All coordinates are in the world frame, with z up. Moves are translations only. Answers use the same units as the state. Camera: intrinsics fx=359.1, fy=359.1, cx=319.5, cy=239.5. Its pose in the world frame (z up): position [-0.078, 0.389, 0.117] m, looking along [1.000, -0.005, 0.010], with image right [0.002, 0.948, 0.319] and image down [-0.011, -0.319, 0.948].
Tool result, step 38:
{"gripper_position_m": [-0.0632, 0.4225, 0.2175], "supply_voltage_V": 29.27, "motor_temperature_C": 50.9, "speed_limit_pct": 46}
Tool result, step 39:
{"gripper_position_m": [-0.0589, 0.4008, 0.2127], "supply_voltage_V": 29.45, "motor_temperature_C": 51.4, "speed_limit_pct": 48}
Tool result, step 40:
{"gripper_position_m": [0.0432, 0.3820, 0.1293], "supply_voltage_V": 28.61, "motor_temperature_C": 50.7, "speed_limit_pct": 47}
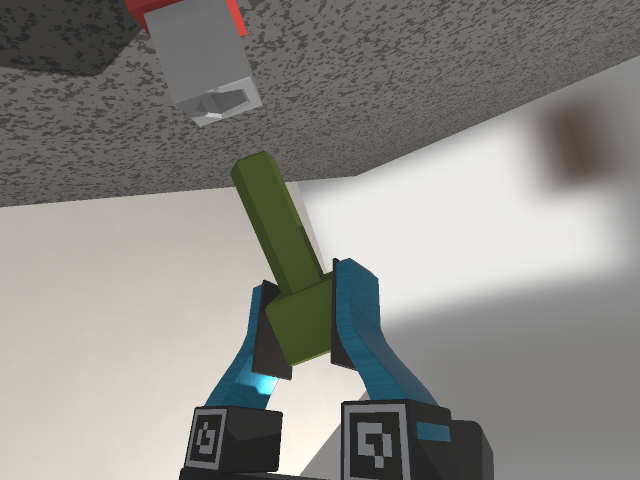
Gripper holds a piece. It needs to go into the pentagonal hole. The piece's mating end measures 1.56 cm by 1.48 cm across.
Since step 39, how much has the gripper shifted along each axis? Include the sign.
[0.1021, -0.0188, -0.0834]
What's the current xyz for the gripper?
[0.0432, 0.3820, 0.1293]
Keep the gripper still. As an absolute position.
[0.0432, 0.3820, 0.1293]
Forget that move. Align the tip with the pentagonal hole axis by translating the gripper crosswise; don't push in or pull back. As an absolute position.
[0.0433, 0.3792, 0.1293]
